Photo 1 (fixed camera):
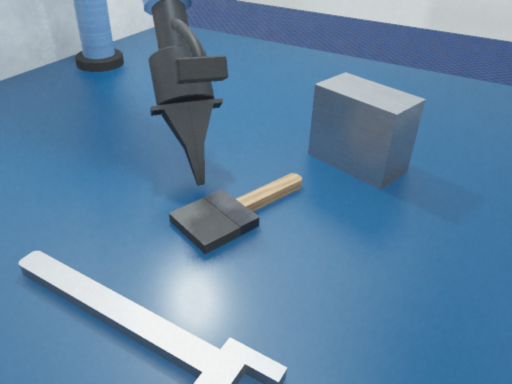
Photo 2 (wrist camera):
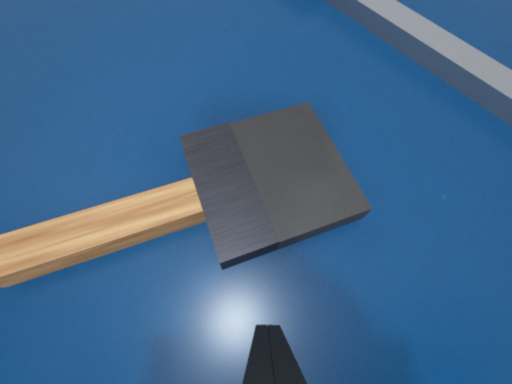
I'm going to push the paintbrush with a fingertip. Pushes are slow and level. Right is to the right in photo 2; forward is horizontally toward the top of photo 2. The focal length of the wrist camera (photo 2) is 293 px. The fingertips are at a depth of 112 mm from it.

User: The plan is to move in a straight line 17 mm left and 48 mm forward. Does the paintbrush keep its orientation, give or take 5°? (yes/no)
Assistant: yes

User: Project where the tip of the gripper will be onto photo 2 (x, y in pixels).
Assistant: (227, 214)
